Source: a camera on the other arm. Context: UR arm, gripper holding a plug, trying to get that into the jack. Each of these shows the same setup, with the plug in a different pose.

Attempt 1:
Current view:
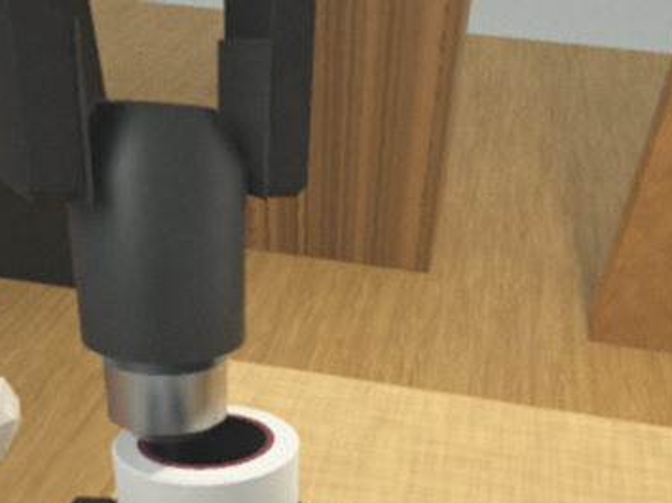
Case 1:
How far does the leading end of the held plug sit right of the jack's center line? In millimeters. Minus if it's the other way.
-5.5
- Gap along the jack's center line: 2.0 mm

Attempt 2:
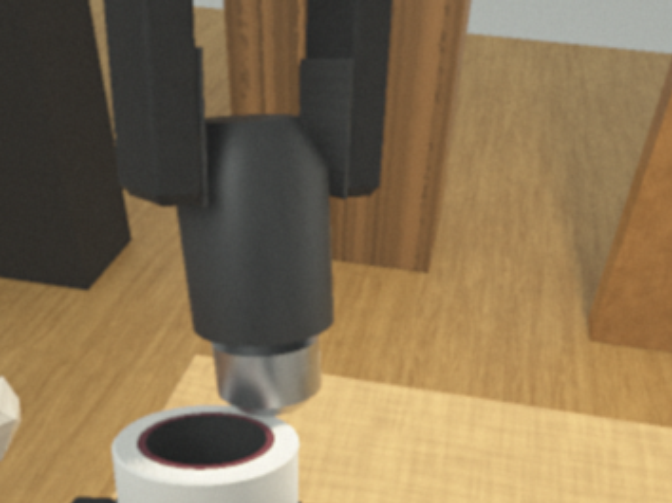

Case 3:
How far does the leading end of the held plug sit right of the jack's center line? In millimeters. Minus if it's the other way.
10.4
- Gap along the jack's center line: 0.7 mm

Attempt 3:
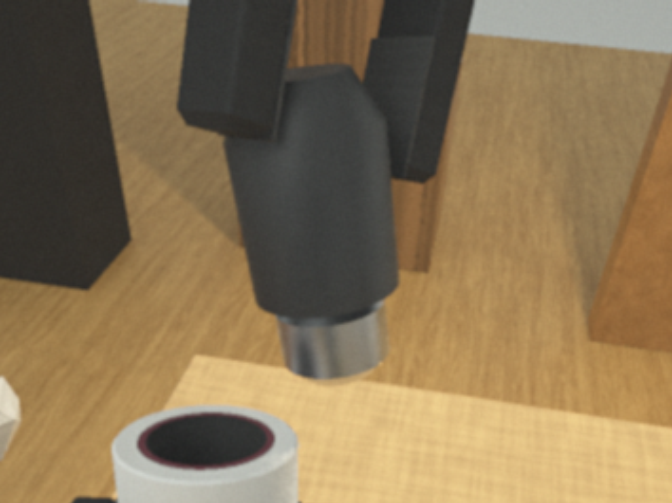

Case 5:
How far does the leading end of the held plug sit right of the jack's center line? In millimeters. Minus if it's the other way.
20.8
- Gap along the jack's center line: 7.2 mm

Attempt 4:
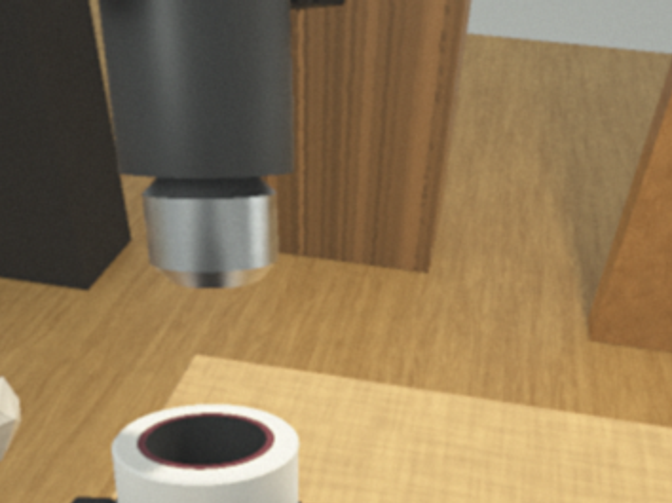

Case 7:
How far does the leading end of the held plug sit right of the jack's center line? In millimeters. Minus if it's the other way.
2.3
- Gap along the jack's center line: 24.0 mm

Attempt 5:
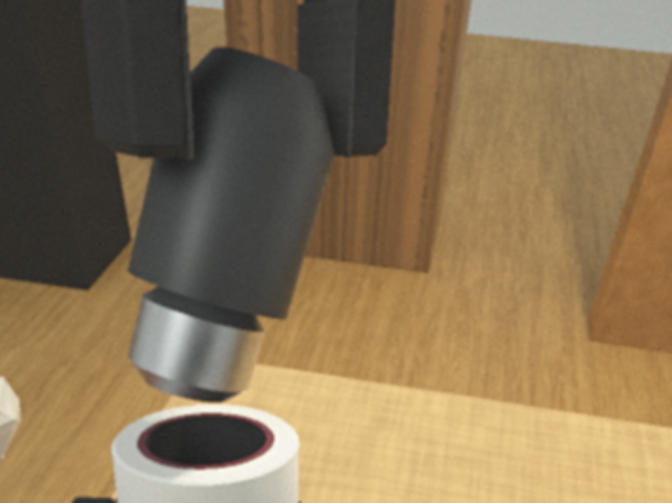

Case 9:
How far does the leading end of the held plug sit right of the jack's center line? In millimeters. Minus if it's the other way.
-2.8
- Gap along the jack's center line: 8.6 mm

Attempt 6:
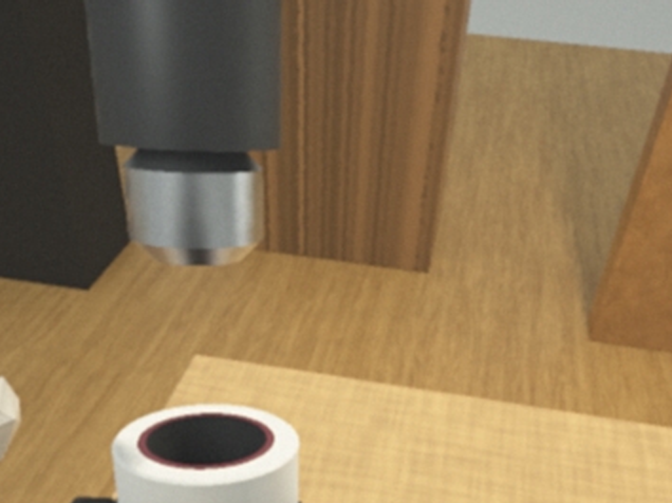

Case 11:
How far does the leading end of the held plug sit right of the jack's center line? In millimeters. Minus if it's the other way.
0.0
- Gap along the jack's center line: 27.3 mm
